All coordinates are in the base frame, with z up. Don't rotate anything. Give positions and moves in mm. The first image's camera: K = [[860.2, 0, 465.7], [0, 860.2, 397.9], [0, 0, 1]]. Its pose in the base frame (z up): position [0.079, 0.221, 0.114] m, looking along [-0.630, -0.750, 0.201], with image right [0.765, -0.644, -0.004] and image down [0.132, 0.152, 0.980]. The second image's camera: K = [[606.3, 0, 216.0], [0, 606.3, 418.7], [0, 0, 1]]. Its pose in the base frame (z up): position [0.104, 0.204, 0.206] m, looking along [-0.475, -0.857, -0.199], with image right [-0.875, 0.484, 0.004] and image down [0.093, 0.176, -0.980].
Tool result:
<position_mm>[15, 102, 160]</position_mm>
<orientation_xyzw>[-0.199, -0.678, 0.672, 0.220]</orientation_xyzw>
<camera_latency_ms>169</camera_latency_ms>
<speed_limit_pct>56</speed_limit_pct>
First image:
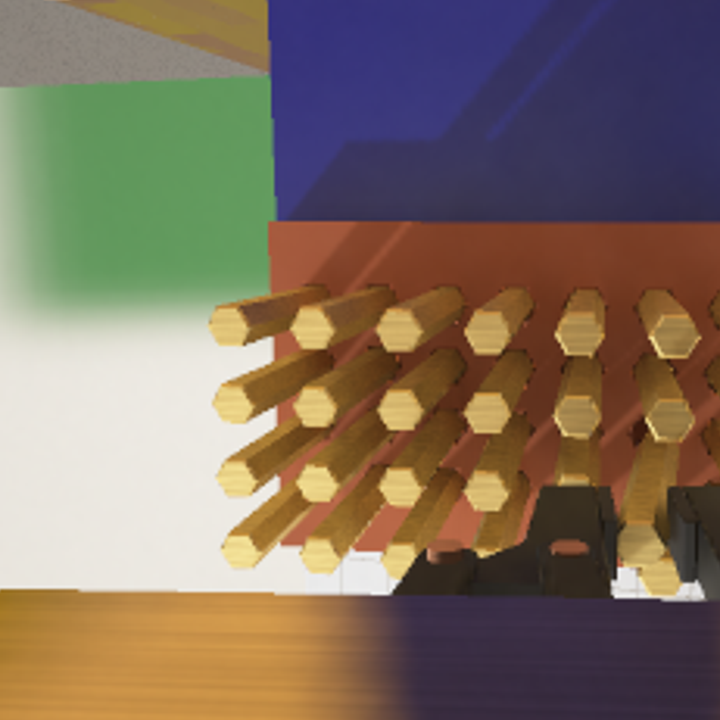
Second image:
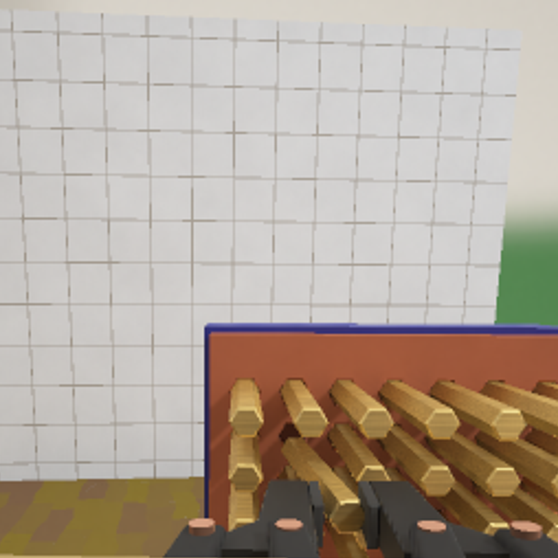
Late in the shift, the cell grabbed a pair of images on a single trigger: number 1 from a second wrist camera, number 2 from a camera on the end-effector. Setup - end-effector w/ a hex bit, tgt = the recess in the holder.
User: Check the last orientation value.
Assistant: [-0.199, -0.678, 0.672, 0.220]

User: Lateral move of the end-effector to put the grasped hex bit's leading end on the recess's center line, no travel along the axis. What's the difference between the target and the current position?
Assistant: [-1, 0, 1]
